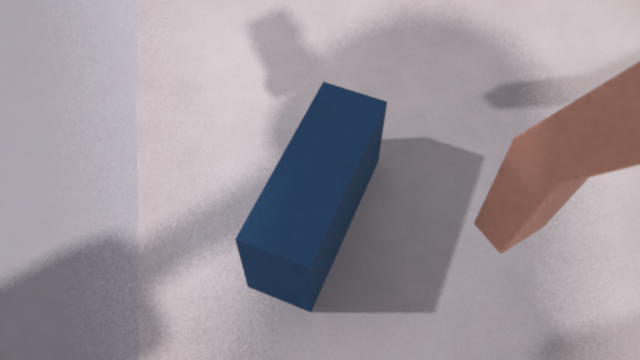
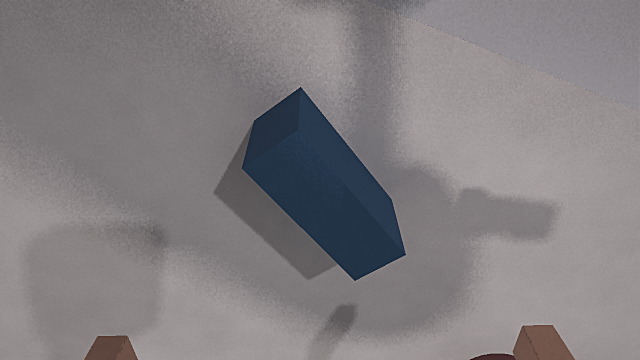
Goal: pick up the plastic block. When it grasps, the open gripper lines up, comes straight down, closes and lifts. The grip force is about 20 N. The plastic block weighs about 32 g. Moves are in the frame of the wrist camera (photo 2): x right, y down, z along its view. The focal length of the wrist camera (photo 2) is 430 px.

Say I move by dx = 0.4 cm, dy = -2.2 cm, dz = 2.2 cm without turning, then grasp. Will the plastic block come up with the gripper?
No.

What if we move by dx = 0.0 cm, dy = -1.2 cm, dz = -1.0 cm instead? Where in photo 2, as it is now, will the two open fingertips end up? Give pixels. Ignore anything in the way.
(112, 312) and (538, 301)

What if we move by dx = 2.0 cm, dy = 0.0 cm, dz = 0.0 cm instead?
(215, 349) and (599, 339)

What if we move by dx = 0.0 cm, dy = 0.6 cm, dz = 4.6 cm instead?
(191, 314) and (455, 307)
